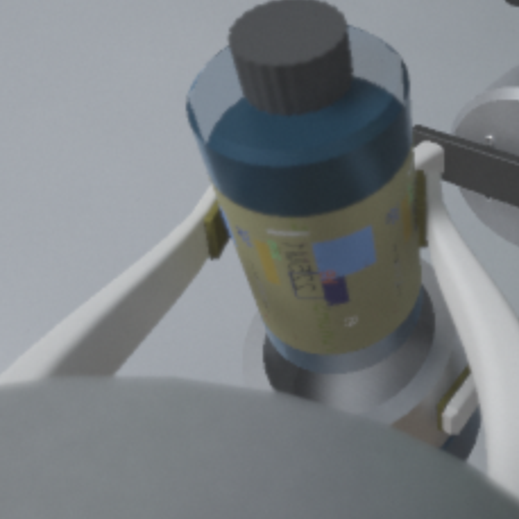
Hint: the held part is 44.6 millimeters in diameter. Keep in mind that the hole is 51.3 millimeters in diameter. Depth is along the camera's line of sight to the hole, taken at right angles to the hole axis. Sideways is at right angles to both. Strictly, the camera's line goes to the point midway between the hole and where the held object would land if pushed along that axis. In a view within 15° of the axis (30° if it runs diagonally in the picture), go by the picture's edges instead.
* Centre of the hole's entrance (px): (348, 330)
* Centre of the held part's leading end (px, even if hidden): (344, 303)
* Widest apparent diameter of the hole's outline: 182 px
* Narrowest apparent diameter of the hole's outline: 146 px
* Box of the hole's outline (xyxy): [263, 259, 435, 417]
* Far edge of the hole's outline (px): (321, 270)
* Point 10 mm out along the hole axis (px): (339, 311)
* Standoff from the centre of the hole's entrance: 10.2 mm
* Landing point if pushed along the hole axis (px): (353, 322)
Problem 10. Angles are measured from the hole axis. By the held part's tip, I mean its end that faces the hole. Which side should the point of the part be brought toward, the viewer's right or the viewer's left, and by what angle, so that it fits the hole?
The viewer's right, 7°
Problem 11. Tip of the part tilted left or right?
Left
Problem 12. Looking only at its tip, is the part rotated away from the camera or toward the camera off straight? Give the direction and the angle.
Away from the camera, 5°
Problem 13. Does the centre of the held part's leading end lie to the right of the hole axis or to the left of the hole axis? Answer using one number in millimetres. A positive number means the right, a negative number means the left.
2.2
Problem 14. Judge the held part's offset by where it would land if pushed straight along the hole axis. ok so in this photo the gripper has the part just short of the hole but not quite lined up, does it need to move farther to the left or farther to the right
farther to the left
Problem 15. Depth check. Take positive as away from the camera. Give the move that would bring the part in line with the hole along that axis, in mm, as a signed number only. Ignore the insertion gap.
-1.9
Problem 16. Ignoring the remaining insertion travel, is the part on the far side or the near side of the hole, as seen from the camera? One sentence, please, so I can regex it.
It is on the far side.
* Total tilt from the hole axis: 8°
